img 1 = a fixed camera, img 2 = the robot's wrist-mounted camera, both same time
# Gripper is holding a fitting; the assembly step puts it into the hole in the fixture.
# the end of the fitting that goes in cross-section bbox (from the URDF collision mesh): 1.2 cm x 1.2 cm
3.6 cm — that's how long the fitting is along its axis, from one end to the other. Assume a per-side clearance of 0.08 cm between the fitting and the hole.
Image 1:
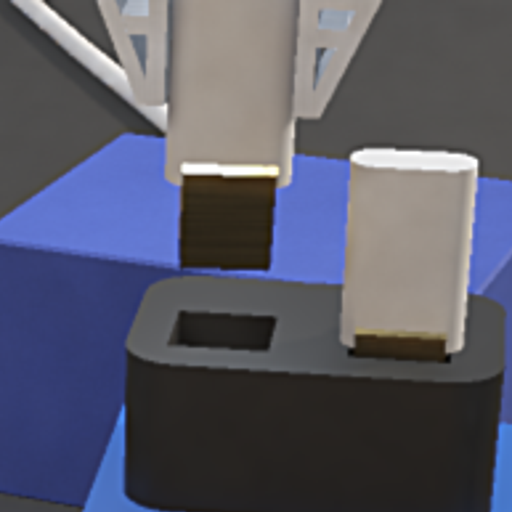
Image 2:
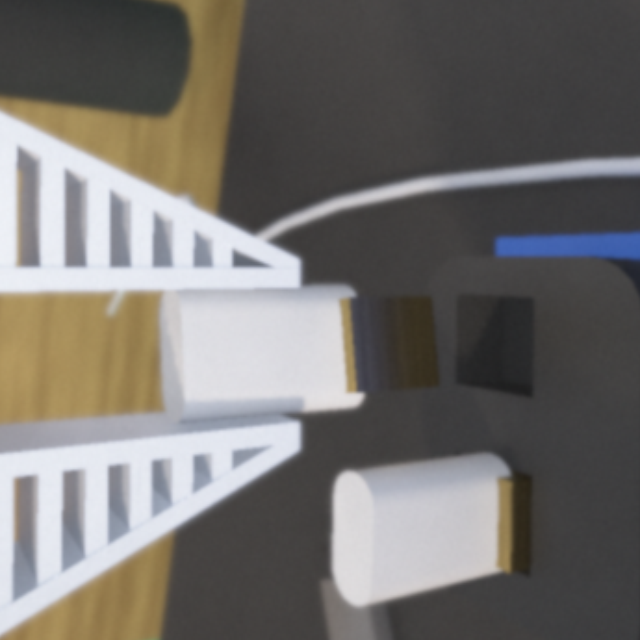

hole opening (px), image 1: [223, 330]
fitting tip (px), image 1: [223, 252]
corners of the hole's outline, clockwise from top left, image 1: [179, 310], [277, 316], [268, 352], [166, 345]
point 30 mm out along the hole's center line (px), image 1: [231, 114]
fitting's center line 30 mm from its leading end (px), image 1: [236, 31]
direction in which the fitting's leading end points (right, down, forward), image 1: [-0.02, 0.84, 0.54]
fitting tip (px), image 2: [408, 342]
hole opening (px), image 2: [492, 342]
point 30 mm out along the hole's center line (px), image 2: [326, 348]
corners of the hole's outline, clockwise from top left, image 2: [456, 293], [534, 297], [533, 398], [455, 383]
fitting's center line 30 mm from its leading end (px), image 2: [214, 352]
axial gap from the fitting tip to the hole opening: 13 mm
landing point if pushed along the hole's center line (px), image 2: [471, 340]
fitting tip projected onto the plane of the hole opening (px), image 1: [220, 341]

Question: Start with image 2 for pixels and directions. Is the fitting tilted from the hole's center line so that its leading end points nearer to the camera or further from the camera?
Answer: nearer

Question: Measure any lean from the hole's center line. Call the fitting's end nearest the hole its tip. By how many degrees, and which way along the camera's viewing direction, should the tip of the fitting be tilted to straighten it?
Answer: 5° away from the camera

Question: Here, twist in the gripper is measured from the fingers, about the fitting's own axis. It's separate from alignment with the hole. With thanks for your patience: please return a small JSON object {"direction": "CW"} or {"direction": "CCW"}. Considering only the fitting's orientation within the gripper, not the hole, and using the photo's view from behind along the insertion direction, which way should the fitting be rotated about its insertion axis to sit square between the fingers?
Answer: {"direction": "CW"}

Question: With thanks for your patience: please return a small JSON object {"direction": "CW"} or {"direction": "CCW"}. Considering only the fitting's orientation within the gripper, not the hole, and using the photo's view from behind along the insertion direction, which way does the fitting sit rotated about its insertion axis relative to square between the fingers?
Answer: {"direction": "CCW"}

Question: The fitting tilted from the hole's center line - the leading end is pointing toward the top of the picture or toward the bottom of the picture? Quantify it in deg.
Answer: up, 1 degree

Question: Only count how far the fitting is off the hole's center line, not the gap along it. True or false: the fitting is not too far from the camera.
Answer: False

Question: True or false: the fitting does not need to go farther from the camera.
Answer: True

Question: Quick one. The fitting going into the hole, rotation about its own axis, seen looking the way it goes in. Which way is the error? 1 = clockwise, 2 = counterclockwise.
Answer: 2

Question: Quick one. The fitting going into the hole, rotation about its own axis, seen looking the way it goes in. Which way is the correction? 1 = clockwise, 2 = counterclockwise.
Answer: 1
